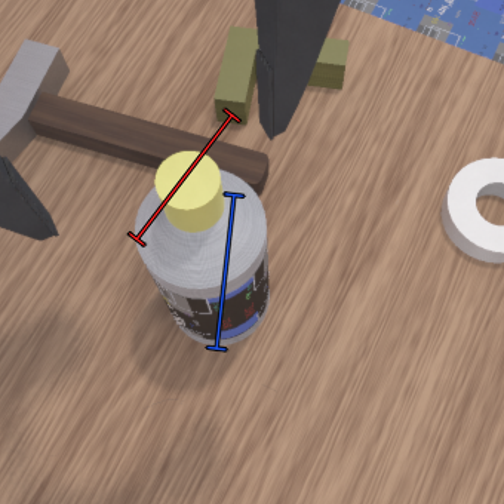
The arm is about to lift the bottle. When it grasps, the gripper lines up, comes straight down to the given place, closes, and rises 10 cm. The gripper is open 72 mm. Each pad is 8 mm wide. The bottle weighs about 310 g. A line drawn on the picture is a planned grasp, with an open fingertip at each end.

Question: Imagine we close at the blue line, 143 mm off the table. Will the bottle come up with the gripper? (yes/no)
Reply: no
